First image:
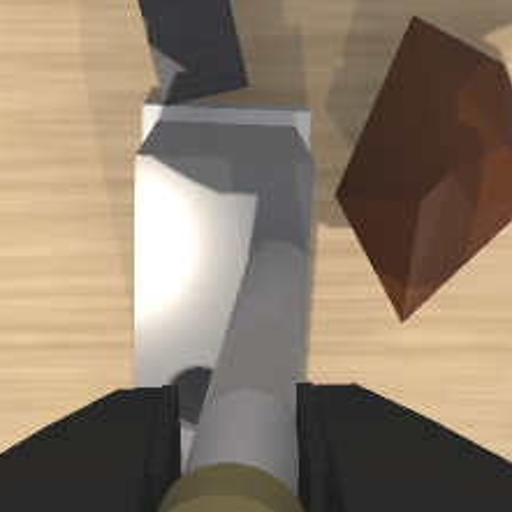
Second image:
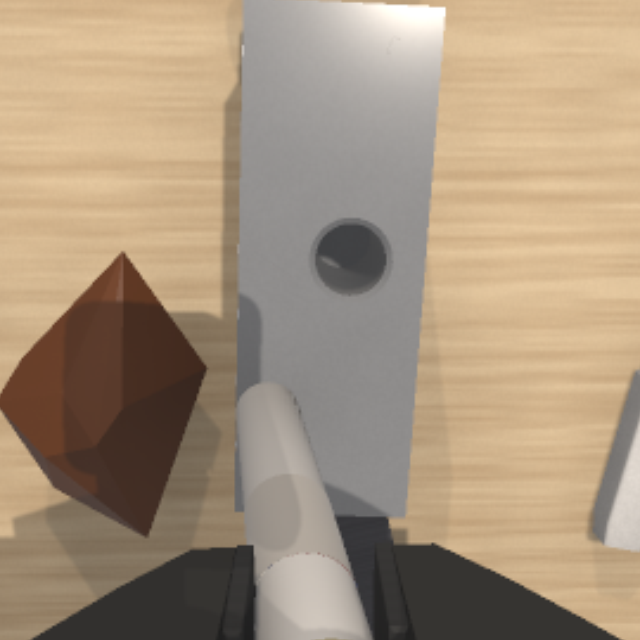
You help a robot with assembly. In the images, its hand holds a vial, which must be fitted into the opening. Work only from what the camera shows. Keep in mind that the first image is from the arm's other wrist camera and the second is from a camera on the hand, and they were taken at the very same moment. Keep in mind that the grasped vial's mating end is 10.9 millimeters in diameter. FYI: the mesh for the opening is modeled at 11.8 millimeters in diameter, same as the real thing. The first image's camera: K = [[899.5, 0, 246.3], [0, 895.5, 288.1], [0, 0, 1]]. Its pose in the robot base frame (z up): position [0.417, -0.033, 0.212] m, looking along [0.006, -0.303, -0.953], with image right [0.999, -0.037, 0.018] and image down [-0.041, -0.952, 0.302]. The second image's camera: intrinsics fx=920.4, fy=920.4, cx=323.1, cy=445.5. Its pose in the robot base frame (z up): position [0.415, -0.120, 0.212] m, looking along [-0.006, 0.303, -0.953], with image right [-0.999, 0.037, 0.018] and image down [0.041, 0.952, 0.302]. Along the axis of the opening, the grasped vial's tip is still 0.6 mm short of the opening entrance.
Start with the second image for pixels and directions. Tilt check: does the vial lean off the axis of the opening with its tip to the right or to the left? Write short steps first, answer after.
Tip at (267, 411)
50 mm back along its center line: (291, 529)
If it were straight, that would be at (250, 522)
The difference has a component of 40.0 px to the right
At about 8.34 px/mm, that's 40.0 / 8.34 = 4.8 mm
Its tail end leans asin(4.8 / 50) = 6° that way, so its tip points to the left
Answer: Left

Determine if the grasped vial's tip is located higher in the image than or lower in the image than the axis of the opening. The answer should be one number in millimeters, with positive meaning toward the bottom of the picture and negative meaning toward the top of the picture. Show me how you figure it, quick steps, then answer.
Tip at (267, 411), opening at (351, 260)
Gap along the axis ≈ 0.6 mm
Pushed straight in, it lands at (267, 410)
Its miss has a component of 149.3 px toward the bottom of the picture
Scale that way ≈ 5.89 px/mm
Offset = 149.3 / 5.89 = 25.3 mm
Answer: 25.3

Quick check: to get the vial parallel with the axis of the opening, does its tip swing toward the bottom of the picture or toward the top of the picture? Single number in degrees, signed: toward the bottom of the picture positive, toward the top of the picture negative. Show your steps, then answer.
Tip at (267, 411)
50 mm back along its center line: (291, 529)
If it were straight, that would be at (250, 522)
The difference has a component of 8.1 px toward the bottom of the picture
At about 7.73 px/mm, that's 8.1 / 7.73 = 1.0 mm
Its tail end leans asin(1.0 / 50) = 1° that way, so its tip points toward the top of the picture
Answer: 1

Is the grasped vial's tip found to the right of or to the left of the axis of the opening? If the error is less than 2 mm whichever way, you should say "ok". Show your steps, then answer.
Tip at (267, 411), opening at (351, 260)
Gap along the axis ≈ 0.6 mm
Pushed straight in, it lands at (267, 410)
Its miss has a component of 84.1 px to the left
Scale that way ≈ 5.95 px/mm
Offset = 84.1 / 5.95 = 14.1 mm
Answer: Left

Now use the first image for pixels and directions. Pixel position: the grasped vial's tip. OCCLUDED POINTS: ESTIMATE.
(277, 268)

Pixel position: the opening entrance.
(199, 398)

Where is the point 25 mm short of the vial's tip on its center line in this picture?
(269, 311)

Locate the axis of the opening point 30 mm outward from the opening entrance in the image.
(193, 479)

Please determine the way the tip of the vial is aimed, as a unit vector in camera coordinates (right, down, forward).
[0.08, -0.28, 0.96]

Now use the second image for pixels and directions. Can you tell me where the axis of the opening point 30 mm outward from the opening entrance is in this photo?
(361, 285)

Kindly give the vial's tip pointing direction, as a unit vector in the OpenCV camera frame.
[-0.11, -0.32, 0.94]

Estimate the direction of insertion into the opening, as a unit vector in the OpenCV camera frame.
[-0.02, -0.30, 0.95]

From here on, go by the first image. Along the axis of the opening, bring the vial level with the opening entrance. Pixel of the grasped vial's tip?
(277, 267)

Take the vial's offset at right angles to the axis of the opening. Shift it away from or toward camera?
Away

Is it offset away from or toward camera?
Toward

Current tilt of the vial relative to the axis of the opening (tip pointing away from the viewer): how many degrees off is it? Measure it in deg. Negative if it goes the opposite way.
1
